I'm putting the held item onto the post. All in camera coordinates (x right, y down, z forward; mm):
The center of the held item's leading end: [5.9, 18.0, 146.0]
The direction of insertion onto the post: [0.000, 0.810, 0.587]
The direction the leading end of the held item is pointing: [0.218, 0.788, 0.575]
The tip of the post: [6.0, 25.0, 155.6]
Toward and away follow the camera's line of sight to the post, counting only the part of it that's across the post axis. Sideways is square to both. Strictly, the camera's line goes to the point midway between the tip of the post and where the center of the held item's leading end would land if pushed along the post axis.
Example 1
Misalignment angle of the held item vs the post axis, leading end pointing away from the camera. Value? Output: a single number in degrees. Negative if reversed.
+1
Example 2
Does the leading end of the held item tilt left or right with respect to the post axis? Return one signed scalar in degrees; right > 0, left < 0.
+13
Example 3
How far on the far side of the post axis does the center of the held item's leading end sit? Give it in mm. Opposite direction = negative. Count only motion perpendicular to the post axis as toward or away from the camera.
-3.6
